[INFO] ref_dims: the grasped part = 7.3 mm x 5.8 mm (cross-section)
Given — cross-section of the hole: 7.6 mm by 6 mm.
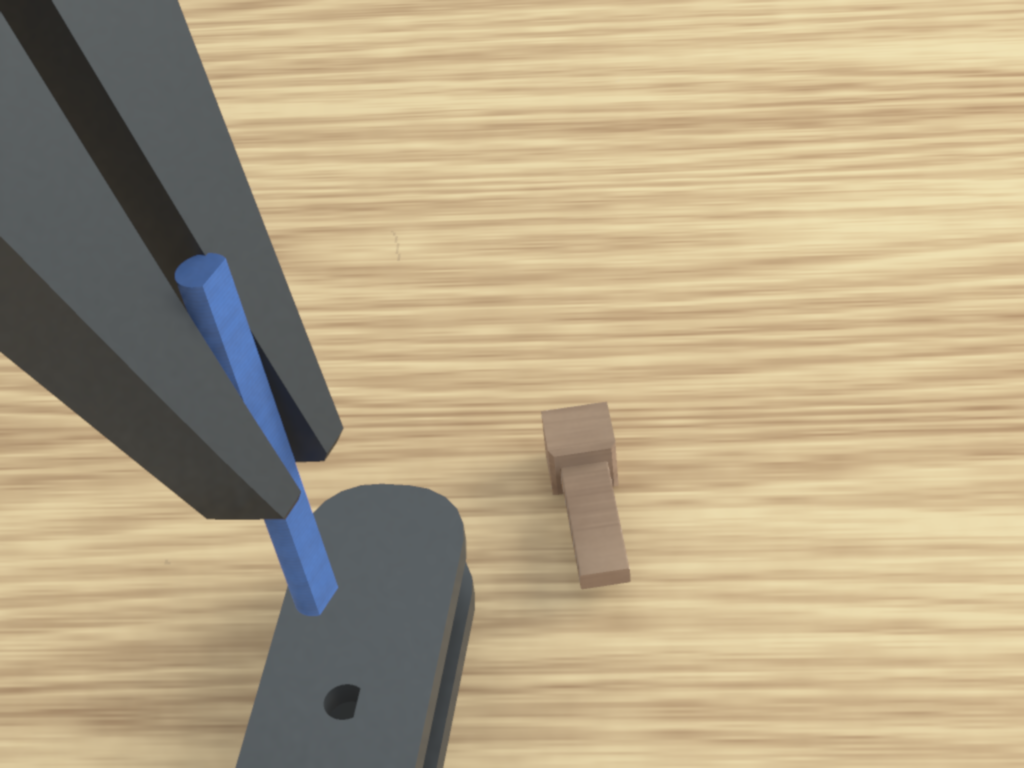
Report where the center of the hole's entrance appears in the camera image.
[344, 701]

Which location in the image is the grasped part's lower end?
[317, 598]

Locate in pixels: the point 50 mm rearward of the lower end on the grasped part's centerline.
[232, 358]

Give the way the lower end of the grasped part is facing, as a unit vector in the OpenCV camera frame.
[0.17, 0.74, 0.65]

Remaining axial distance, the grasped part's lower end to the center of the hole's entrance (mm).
41 mm

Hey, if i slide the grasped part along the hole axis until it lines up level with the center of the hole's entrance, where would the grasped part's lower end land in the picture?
[355, 745]

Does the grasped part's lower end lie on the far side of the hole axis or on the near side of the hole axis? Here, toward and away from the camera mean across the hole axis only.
near side

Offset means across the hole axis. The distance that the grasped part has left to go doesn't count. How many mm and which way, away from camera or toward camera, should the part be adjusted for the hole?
9 mm away from the camera.

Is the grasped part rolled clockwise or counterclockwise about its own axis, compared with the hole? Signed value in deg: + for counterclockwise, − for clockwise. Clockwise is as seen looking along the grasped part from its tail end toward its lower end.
-16

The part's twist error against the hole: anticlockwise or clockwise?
The twist error is clockwise.

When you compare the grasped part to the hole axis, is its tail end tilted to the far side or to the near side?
far side

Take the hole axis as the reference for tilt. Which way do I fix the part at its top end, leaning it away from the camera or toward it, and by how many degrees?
Toward the camera, 6°
